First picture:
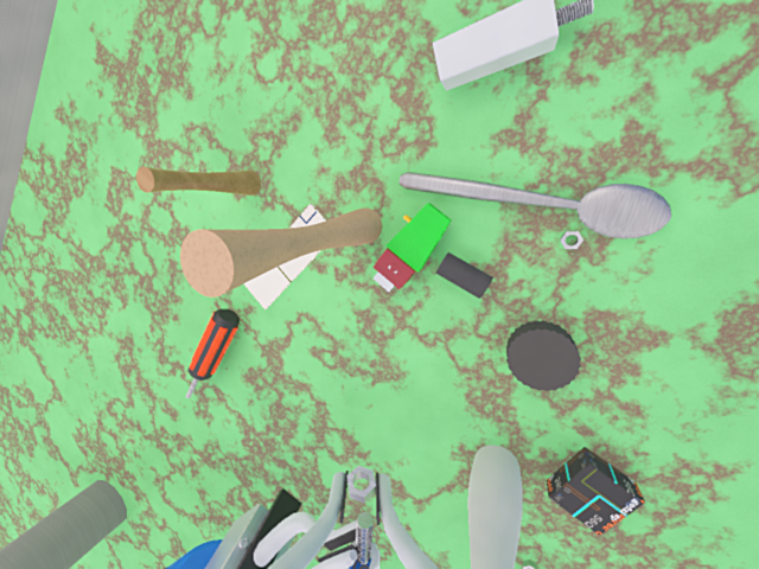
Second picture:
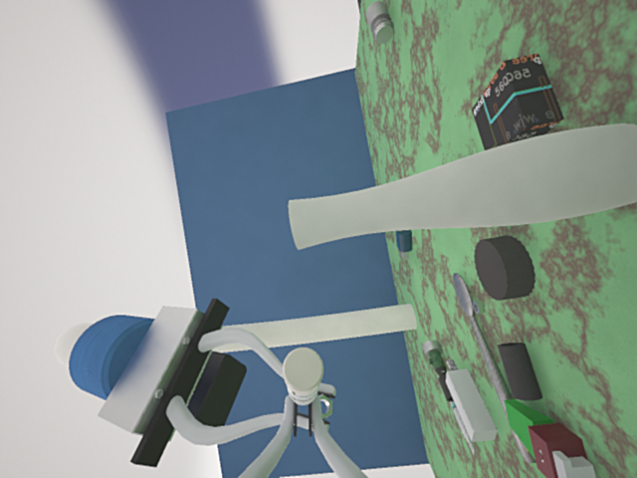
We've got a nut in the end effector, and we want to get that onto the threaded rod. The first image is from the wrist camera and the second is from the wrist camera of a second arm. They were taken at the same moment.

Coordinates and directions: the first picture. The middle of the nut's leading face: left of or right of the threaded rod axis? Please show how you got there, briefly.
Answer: Leading end at (361, 487), threaded rod at (365, 520)
Gap along the axis ≈ 0.9 mm
Pushed straight on, it lands at (361, 488)
Its miss has a component of 5.0 px left
Scale that way ≈ 2.8 px/mm
Offset = 5.0 / 2.8 = 1.8 mm
Answer: Left
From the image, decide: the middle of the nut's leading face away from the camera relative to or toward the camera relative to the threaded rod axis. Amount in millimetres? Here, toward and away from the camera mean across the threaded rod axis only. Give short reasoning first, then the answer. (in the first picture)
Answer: Leading end at (361, 487), threaded rod at (365, 520)
Gap along the axis ≈ 0.9 mm
Pushed straight on, it lands at (361, 488)
Its miss has a component of 31.0 px away from the camera
Scale that way ≈ 2.87 px/mm
Offset = 31.0 / 2.87 = 10.8 mm
Answer: Away, 10.8 mm
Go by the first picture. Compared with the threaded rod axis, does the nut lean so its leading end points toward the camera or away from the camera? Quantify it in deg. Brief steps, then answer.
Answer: Leading end at (361, 487)
10 mm back along its center line: (360, 474)
If it were straight, that would be at (362, 470)
The difference has a component of 4.0 px toward the camera
At about 2.66 px/mm, that's 4.0 / 2.66 = 1.5 mm
Its tail end leans asin(1.5 / 10) = 9° that way, so its leading end points away from the camera
Answer: Away, 9°
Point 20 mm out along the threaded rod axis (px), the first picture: (367, 484)
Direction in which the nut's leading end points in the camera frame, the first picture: [0.03, 0.81, 0.58]
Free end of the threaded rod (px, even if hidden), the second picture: (302, 395)
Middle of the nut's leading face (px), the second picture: (323, 406)
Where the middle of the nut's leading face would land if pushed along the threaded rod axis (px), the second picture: (323, 406)
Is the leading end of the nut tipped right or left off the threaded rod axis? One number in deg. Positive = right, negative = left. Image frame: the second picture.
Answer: 9
